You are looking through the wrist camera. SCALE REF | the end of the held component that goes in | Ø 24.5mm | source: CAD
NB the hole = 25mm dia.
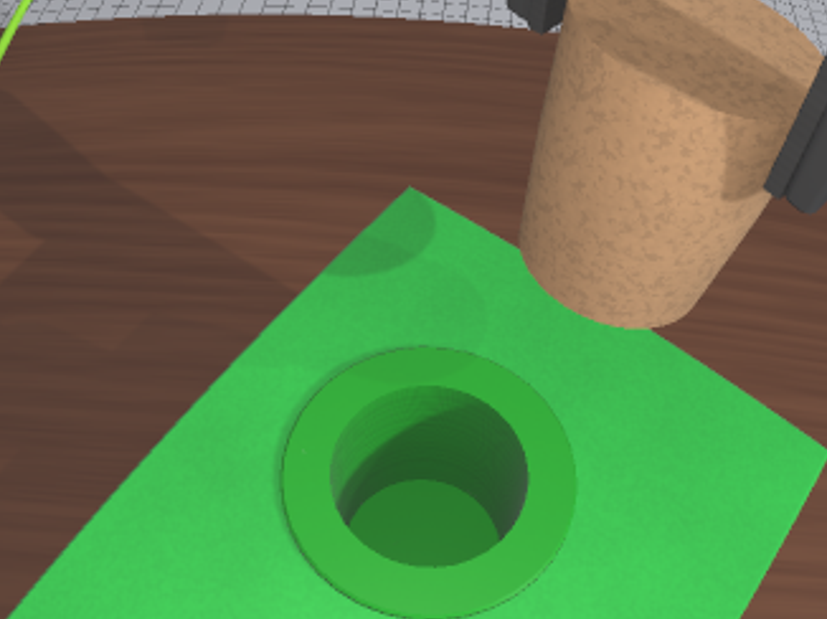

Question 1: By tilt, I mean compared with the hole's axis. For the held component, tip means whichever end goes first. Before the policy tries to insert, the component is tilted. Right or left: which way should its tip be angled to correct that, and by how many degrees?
Right, 4 degrees
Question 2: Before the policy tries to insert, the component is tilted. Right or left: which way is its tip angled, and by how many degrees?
Left, 4 degrees
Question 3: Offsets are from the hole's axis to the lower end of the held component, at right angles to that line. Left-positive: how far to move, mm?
14.9 mm
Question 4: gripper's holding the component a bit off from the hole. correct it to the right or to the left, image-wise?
to the left
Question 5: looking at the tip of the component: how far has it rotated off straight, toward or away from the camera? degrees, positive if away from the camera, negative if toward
-7°
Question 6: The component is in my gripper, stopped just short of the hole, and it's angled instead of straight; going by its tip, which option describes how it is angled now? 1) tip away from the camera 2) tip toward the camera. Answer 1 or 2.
2
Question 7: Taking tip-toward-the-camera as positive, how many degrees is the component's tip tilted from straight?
7 degrees
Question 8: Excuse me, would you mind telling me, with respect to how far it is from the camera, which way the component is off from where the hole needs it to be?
Too far from the camera
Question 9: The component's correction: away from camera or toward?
Toward the camera.
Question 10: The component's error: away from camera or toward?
Away from the camera.
